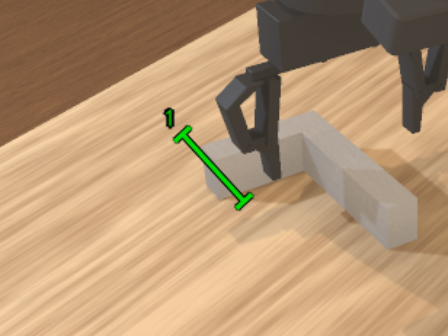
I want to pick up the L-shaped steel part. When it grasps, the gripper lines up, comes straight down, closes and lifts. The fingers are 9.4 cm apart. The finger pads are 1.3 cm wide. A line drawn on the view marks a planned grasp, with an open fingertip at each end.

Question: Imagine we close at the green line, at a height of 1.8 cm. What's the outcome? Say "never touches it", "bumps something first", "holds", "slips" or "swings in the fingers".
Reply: swings in the fingers
